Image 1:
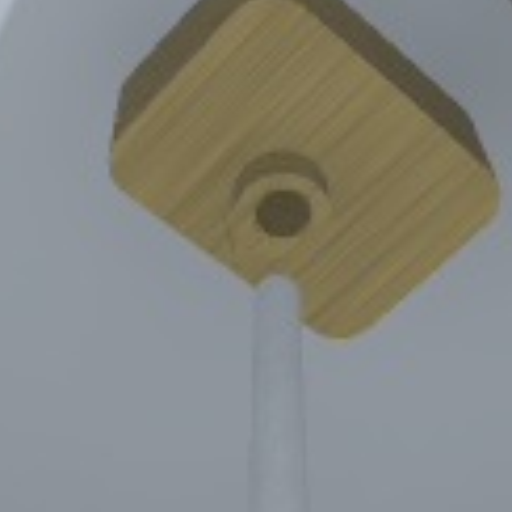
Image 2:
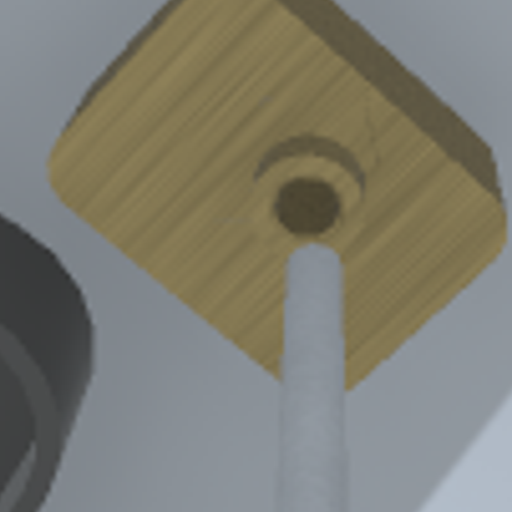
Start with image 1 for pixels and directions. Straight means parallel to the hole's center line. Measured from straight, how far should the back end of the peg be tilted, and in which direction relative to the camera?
4°, away from the camera

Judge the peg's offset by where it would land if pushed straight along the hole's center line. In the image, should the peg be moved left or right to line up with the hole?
Right

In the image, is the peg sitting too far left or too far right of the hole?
Left

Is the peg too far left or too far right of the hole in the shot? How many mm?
Left, 1.3 mm

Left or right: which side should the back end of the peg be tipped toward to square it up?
Right
